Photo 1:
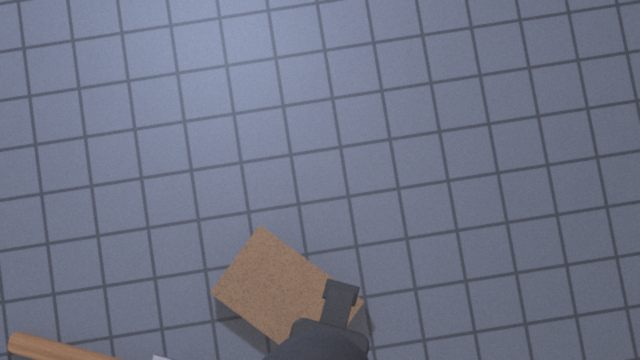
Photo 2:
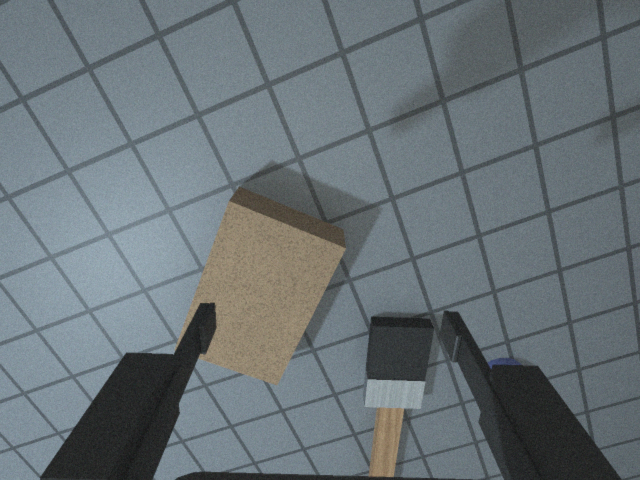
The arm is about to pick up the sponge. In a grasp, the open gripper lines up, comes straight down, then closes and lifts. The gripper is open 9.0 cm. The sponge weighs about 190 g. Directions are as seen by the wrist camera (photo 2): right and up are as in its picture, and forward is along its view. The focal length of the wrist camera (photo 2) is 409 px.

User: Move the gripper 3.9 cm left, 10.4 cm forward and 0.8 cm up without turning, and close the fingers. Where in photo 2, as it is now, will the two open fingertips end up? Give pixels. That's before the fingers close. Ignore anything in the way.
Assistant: (196, 273) and (334, 278)

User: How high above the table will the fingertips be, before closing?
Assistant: 0.9 cm

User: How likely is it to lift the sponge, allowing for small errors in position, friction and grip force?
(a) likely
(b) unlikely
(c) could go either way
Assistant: a
